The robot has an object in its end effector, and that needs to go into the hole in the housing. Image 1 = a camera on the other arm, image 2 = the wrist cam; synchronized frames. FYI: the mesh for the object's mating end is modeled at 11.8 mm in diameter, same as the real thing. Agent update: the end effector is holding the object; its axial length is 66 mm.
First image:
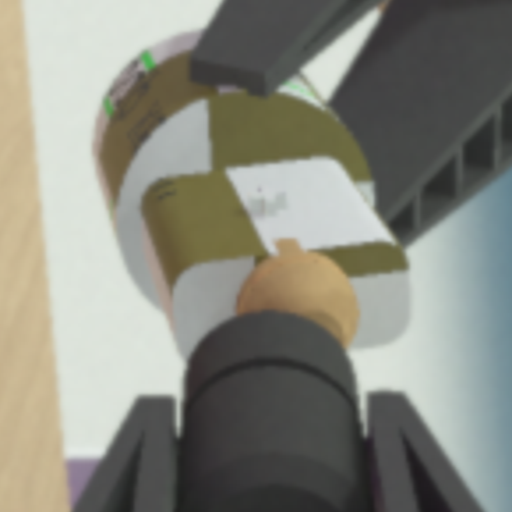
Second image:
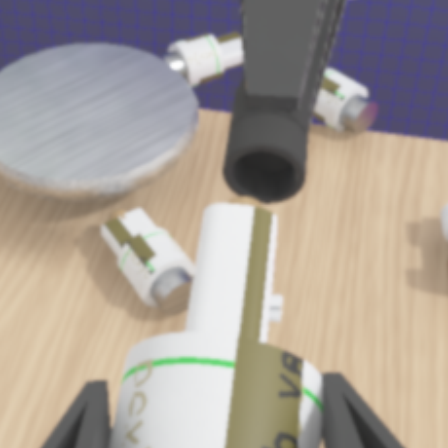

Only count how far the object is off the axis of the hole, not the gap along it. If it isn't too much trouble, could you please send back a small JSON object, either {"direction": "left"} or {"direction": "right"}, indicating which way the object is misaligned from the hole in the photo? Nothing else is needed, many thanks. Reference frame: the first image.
{"direction": "right"}
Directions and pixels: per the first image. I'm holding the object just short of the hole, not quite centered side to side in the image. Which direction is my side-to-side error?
Rightward.
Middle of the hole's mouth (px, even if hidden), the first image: [269, 388]
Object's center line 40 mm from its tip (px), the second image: [215, 439]
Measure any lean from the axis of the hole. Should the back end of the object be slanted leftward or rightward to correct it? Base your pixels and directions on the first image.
It should be slanted rightward.
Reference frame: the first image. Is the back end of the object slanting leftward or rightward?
It slants leftward.
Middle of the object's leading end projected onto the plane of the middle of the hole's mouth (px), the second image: [251, 158]
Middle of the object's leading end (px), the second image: [244, 207]
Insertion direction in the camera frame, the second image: [0.17, -0.67, 0.73]
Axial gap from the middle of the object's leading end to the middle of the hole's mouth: 12.4 mm
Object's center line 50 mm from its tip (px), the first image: [214, 153]
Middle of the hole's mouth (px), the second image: [263, 175]
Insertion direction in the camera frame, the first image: [-0.04, 0.25, -0.97]
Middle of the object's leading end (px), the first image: [312, 341]
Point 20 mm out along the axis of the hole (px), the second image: [253, 258]
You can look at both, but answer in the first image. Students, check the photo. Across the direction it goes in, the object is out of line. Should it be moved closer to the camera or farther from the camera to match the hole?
Closer
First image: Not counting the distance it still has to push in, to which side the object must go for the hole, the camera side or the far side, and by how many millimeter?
To the camera side, 2.4 mm.
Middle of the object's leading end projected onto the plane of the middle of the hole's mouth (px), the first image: [318, 410]
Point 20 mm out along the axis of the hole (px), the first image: [265, 283]
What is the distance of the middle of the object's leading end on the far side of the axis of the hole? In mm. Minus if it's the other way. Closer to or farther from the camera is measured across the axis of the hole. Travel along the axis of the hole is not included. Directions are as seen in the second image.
-4.0
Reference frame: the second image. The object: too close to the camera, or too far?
Too close
